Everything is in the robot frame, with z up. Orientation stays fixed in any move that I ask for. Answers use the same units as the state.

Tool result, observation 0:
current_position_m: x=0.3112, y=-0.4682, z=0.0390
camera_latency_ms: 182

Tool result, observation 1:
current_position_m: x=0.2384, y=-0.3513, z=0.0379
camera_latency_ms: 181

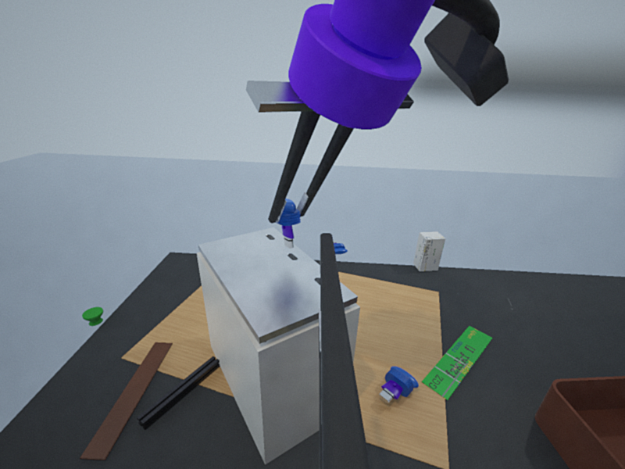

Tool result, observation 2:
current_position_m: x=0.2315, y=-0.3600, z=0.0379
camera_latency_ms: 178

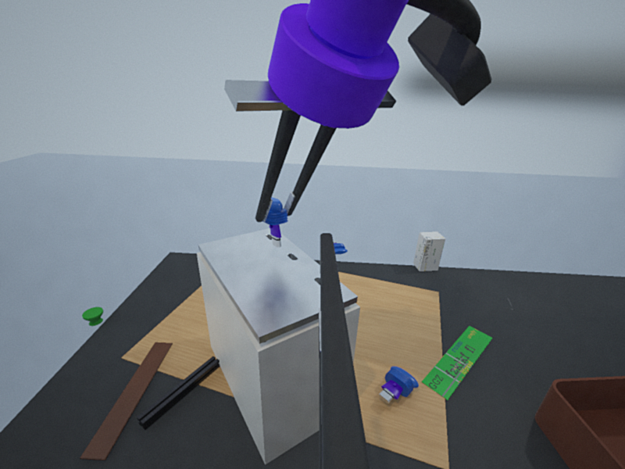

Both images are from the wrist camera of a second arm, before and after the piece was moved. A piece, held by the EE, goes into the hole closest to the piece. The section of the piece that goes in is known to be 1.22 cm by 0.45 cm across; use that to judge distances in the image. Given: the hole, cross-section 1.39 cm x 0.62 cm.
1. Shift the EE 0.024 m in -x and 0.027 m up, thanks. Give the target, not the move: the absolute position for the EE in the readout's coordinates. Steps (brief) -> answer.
Now at x=0.2315, y=-0.3600, z=0.0379
Move by x=-0.0240, y=0.0000, z=0.0270
x: 0.2315 - 0.0240 = 0.2075
y: -0.3600 + 0.0000 = -0.3600
z: 0.0379 + 0.0270 = 0.0649
Answer: x=0.2075, y=-0.3600, z=0.0649
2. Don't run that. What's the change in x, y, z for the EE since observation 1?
x=-0.0069, y=-0.0087, z=0.0000
